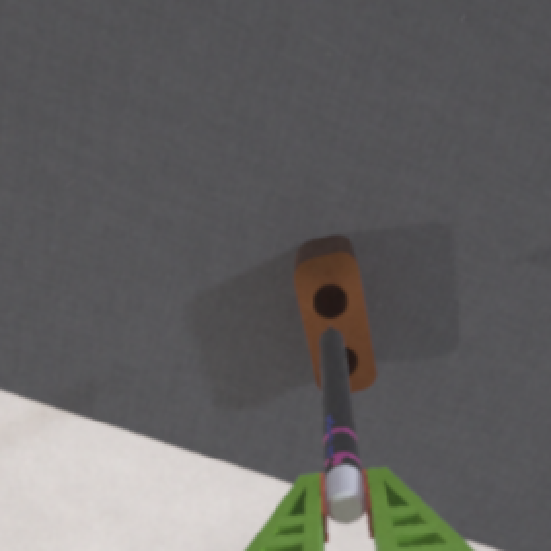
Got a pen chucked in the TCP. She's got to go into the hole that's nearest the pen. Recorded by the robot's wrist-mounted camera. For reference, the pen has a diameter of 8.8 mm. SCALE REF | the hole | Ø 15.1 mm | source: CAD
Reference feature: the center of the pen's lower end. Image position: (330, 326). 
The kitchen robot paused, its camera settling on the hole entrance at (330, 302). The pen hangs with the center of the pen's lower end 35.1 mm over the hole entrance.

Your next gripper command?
It's lined up and straight, so guide it straight in.
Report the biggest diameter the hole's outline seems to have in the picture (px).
35 px
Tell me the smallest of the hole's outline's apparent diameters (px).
34 px
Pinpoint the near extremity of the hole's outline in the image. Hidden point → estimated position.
(328, 284)
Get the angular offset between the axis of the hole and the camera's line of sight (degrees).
15°
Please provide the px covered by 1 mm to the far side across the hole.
2.3
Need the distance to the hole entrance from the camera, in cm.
28.8 cm
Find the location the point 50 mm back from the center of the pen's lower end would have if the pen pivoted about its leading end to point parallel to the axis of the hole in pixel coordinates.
(334, 373)
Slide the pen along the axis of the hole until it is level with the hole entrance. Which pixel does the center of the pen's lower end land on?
(328, 302)
